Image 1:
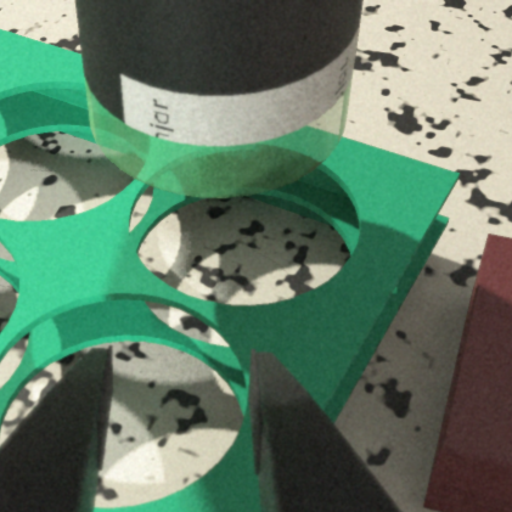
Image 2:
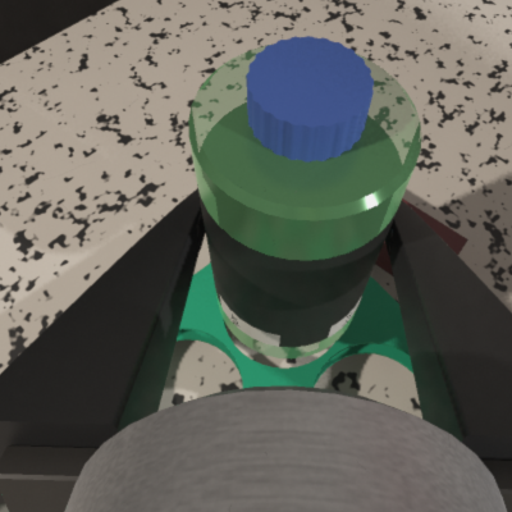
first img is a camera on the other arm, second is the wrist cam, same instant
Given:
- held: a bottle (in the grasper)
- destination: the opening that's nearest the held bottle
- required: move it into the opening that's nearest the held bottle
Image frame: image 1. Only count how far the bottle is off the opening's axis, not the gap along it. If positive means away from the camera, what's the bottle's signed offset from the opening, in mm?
-4 mm

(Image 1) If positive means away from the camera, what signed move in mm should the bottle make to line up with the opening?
+4 mm

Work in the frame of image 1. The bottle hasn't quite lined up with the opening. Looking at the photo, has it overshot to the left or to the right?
It has overshot to the left.

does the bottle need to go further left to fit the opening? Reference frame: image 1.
no
